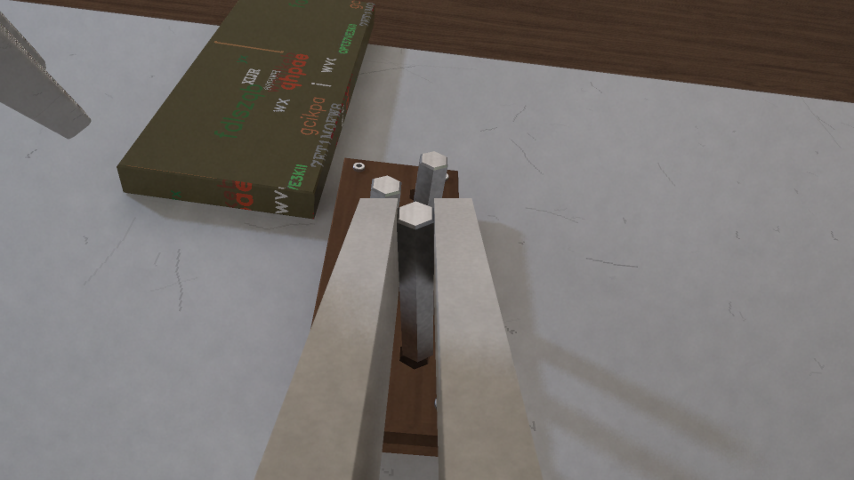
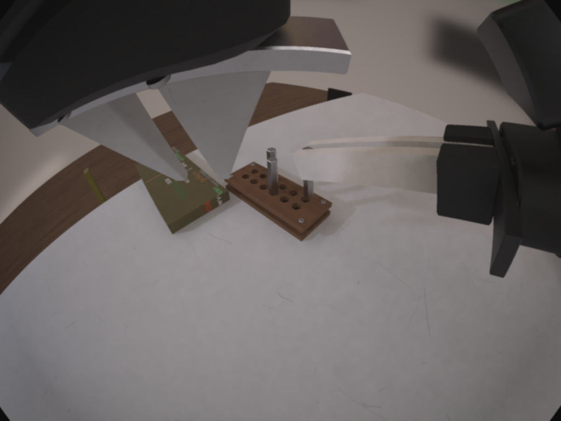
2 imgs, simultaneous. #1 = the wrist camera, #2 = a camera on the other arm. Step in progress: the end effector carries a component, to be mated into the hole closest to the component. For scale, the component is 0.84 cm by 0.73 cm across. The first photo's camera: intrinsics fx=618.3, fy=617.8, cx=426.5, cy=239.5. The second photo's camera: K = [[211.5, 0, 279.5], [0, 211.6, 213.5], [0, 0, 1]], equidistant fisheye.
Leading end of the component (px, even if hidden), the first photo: (417, 349)
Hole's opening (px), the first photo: (414, 355)
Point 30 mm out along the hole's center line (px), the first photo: (430, 273)
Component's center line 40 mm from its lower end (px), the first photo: (415, 225)
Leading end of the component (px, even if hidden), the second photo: (308, 194)
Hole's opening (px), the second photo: (305, 199)
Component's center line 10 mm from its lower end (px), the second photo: (308, 185)
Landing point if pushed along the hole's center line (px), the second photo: (308, 200)
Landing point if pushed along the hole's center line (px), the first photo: (414, 364)

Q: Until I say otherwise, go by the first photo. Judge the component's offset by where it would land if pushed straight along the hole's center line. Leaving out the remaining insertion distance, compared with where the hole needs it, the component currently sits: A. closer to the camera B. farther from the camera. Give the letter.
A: A

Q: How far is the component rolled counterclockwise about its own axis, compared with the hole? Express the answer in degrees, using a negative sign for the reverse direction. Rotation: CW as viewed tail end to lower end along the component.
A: 1.1

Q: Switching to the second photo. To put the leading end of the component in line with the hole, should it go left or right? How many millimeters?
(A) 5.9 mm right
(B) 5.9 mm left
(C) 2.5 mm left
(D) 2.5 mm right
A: C

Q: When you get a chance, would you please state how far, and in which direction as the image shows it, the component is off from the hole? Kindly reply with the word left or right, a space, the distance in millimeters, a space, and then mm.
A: right 2.5 mm
